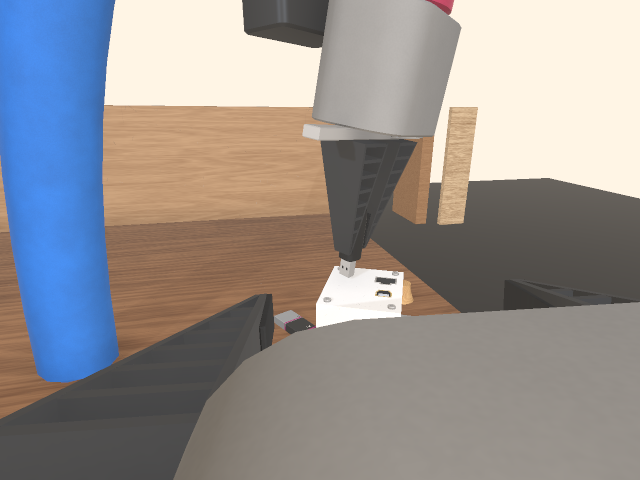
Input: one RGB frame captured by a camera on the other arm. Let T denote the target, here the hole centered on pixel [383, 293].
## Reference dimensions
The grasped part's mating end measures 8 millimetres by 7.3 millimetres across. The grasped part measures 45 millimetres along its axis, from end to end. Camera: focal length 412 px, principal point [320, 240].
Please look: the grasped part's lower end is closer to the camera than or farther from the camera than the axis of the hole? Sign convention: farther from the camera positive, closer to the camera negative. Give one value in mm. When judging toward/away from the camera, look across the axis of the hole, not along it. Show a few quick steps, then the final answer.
Bottom at [347, 274], hole at [383, 293]
Gap along the axis ≈ 2.2 mm
Pushed straight in, it lands at [347, 277]
Its miss has a component of 13.5 px farther from the camera
Scale that way ≈ 0.65 px/mm
Offset = 13.5 / 0.65 = 20.8 mm
Answer: 20.8
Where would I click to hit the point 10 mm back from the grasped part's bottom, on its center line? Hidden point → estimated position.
[349, 260]
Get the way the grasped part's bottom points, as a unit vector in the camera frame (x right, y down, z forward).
[-0.11, 0.93, 0.34]
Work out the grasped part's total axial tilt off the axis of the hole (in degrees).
6
